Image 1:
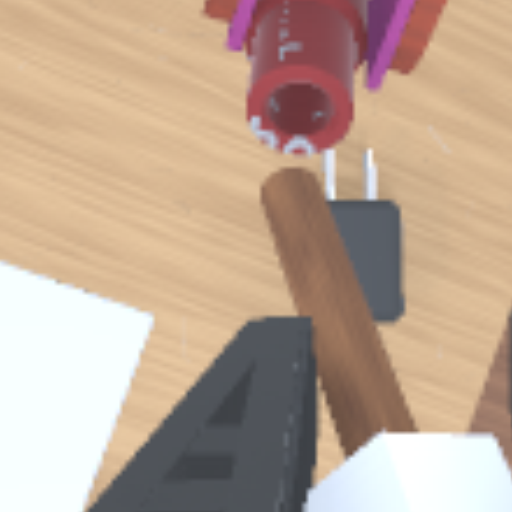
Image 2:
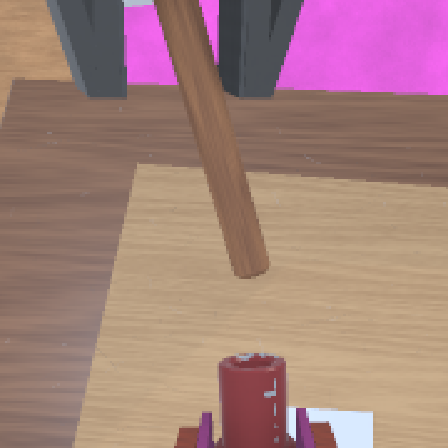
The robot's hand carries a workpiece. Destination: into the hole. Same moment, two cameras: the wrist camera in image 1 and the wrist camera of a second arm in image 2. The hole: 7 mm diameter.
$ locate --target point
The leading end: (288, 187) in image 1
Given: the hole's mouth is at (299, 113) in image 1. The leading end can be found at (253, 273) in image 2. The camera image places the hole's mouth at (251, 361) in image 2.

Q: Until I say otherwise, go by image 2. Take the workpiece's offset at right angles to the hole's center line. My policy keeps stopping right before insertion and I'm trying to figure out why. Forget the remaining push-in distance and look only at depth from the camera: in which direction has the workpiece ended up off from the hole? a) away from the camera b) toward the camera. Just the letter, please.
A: b
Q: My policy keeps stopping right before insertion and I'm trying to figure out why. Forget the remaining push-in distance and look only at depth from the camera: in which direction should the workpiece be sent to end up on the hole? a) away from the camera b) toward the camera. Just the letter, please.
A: a
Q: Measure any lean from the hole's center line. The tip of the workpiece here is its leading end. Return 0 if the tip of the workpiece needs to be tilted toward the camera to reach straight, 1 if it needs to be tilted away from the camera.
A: 0
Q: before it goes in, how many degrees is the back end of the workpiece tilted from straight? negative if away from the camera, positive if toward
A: +6°
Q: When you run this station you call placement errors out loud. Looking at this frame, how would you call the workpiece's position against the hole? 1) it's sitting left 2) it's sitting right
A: 2
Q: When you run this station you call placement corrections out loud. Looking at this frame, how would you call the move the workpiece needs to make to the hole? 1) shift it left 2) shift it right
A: 1
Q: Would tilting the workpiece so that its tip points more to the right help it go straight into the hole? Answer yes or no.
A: no
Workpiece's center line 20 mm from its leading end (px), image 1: (336, 321)
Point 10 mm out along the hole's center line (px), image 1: (295, 169)
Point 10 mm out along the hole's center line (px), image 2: (249, 302)
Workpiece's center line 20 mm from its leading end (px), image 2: (216, 144)
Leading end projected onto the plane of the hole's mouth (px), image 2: (256, 363)
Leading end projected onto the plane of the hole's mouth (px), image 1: (295, 103)
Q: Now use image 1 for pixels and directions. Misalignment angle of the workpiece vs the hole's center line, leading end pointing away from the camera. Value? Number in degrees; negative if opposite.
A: +3
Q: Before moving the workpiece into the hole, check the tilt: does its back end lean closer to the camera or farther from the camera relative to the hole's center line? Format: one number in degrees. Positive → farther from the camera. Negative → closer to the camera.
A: -3
